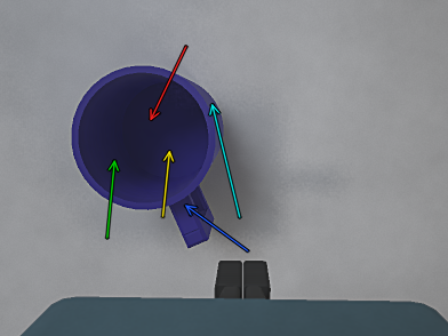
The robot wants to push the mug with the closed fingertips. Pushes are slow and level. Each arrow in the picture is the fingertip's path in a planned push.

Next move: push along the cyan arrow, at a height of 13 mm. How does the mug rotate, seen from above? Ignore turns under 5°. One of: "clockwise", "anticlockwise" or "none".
anticlockwise

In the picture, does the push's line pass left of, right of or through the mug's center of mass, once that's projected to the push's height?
Right of it

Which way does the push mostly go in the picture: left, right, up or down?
up

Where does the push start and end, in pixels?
From (239, 217) to (212, 105)
